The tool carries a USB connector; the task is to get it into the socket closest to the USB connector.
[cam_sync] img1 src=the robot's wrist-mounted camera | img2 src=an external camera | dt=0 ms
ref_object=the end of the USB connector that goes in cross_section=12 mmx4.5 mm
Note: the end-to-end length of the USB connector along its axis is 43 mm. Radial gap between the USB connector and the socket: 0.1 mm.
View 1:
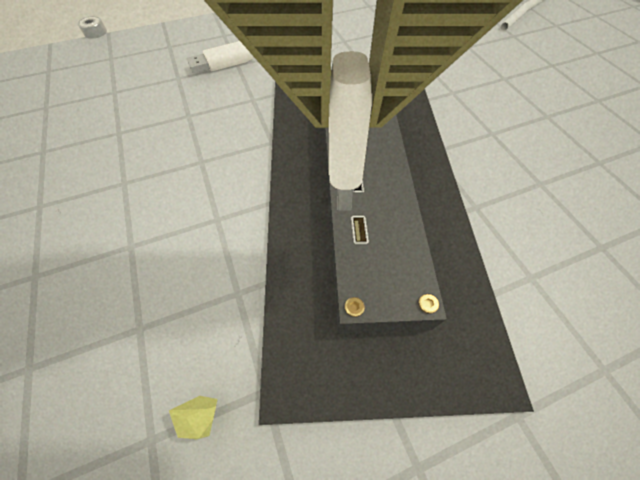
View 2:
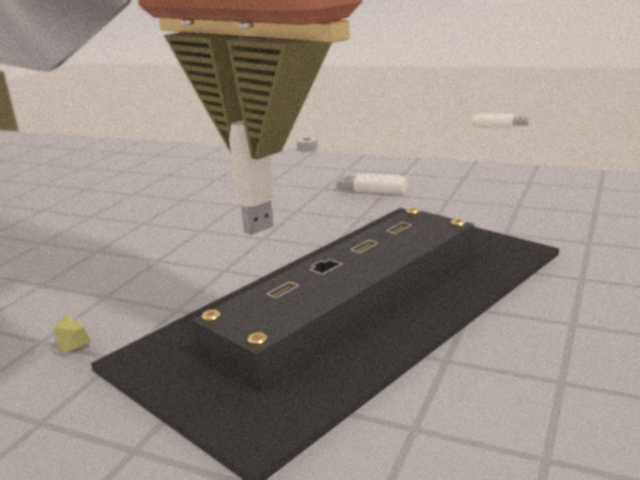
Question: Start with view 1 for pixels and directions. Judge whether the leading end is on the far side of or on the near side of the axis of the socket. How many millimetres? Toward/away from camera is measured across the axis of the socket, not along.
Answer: Near side, 4 mm
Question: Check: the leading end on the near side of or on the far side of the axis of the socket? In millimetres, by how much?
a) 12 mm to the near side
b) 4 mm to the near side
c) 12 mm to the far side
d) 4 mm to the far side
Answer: b
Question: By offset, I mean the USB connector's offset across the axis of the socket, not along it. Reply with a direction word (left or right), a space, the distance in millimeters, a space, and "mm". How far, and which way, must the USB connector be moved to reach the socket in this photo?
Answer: right 8 mm
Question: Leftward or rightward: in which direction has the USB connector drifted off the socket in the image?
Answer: Leftward
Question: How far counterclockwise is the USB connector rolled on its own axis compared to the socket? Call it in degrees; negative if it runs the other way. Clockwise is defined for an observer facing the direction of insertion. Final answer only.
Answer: -2
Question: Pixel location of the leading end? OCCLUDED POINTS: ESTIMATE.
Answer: [343, 196]
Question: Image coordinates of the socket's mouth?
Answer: [359, 229]
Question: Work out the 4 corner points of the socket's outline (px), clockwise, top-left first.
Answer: [352, 217], [363, 216], [367, 242], [355, 242]
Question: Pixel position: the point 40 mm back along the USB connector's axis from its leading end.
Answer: [350, 81]
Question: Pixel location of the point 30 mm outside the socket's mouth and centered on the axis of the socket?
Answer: [370, 181]
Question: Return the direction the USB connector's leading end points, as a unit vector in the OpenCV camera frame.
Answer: [0.03, 0.52, 0.85]
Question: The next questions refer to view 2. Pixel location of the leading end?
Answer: [259, 229]
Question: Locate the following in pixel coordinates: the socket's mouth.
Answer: [282, 289]
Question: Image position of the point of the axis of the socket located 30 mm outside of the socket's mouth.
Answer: [276, 221]
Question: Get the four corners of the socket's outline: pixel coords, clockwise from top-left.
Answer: [267, 293], [289, 282], [297, 285], [276, 297]
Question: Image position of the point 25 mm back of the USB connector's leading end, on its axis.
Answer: [252, 169]
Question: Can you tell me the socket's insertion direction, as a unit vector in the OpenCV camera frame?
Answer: [0.07, 0.91, 0.40]
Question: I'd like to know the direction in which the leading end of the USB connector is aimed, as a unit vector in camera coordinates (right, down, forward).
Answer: [0.07, 0.93, 0.36]
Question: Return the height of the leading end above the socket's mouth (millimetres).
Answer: 25 mm
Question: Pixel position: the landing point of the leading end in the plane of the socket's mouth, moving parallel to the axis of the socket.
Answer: [265, 285]
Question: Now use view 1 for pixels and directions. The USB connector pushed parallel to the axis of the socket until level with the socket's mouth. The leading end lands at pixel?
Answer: [339, 234]
